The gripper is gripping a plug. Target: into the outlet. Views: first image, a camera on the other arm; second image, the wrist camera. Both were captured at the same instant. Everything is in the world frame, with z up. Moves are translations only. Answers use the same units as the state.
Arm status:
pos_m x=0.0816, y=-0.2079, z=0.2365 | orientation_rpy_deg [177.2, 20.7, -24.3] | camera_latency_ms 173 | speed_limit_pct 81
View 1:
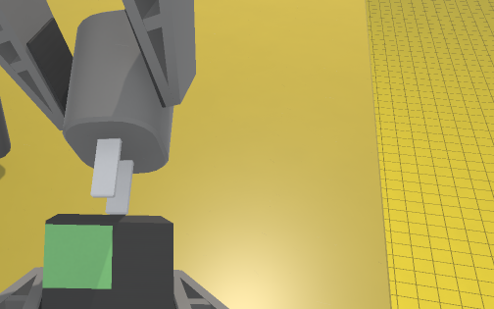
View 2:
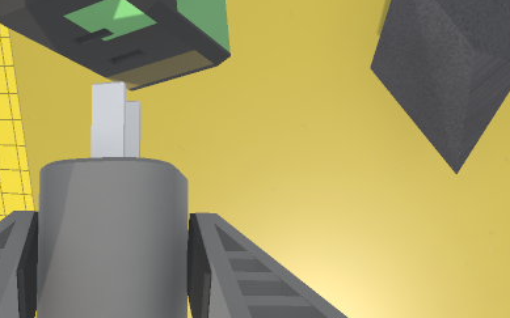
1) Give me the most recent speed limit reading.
81%
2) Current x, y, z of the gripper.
x=0.0816, y=-0.2079, z=0.2365
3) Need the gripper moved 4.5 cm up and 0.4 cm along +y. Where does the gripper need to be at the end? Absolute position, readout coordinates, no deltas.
x=0.0816, y=-0.2039, z=0.2815
